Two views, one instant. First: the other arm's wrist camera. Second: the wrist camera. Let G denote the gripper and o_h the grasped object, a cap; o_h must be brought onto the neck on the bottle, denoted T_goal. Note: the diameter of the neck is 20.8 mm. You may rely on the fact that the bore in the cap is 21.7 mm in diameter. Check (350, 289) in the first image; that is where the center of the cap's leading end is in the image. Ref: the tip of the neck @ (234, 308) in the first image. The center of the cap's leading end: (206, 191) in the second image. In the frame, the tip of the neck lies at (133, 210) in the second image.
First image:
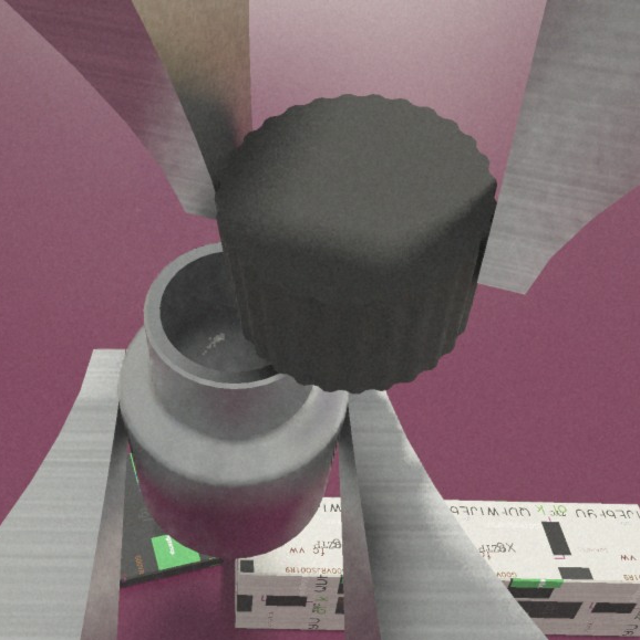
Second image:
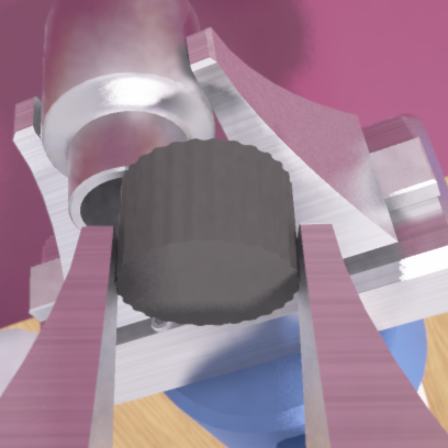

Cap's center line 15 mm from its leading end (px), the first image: (352, 200)
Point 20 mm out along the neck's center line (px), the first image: (235, 182)
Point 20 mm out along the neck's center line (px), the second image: (139, 318)
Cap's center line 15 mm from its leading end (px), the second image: (207, 277)
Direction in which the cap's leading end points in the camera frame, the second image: [-0.01, -0.82, 0.57]
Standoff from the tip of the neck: 2.2 mm
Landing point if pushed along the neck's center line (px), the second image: (204, 180)
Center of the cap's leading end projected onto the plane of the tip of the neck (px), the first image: (347, 301)
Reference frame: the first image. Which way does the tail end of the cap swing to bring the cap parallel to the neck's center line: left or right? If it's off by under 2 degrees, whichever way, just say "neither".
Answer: Right
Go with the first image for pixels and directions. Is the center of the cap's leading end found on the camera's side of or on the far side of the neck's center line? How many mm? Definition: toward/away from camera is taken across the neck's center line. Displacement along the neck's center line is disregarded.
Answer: Far side, 2.8 mm
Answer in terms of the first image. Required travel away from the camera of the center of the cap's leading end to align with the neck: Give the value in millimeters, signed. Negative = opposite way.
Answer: -2.8
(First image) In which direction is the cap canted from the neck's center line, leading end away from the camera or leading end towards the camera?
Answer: Away
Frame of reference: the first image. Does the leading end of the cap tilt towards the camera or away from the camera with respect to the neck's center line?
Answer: Away
